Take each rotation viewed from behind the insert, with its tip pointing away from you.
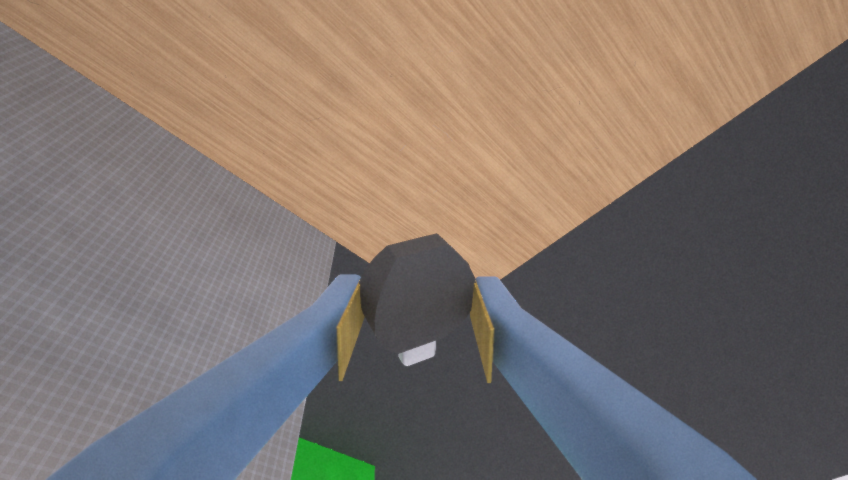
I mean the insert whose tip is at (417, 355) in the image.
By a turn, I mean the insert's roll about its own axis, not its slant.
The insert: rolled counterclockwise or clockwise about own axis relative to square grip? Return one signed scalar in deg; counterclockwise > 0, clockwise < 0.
27
